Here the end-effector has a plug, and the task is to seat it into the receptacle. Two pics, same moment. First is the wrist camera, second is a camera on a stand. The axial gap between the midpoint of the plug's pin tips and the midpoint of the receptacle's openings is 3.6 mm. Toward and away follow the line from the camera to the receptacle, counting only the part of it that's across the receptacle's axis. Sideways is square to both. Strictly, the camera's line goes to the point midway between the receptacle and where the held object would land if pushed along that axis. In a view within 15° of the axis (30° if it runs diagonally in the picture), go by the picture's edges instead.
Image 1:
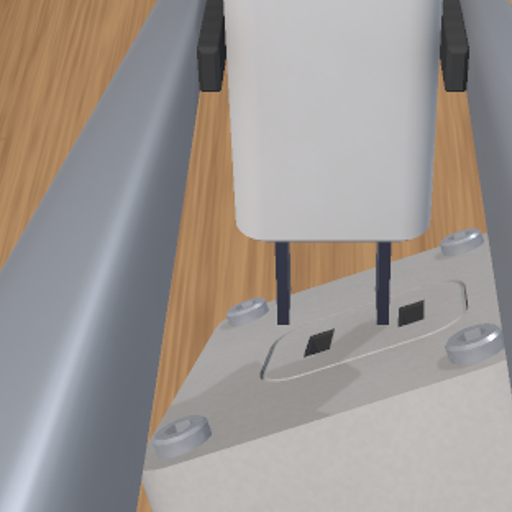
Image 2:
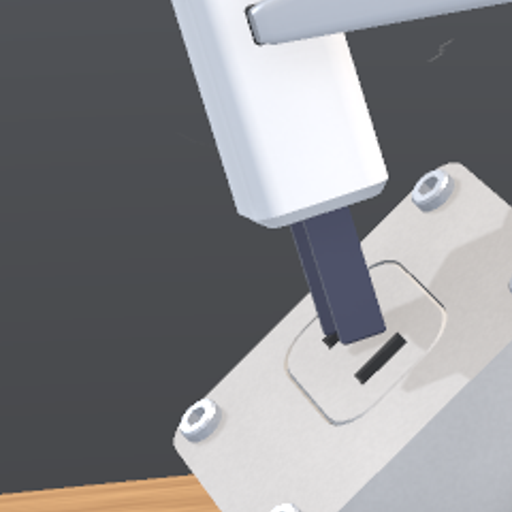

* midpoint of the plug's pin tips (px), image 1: x=333, y=308
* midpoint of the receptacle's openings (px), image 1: x=365, y=327
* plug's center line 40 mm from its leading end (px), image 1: x=333, y=47
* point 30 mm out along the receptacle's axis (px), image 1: x=289, y=110
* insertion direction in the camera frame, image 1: [0.33, 0.94, 0.01]
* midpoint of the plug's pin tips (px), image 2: x=355, y=333
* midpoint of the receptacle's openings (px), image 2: x=363, y=340
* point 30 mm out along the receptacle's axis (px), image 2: x=225, y=205
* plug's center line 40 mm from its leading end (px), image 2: x=267, y=53
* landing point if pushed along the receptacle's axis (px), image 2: x=371, y=350
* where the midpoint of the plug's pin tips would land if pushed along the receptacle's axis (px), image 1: x=342, y=335
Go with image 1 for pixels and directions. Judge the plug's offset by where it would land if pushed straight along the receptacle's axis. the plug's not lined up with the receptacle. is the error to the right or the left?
to the left
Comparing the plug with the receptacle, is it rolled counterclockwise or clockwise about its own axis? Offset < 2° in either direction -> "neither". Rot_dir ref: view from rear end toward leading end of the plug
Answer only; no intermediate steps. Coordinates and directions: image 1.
neither
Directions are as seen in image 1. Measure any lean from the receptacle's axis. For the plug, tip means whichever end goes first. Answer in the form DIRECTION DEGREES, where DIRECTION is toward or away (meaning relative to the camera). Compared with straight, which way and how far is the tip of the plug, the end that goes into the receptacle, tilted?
away 32
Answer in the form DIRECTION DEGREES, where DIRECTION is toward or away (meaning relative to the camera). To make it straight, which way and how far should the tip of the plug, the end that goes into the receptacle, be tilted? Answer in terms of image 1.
toward 32
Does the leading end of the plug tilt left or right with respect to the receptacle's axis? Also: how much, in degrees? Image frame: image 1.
left, 14°
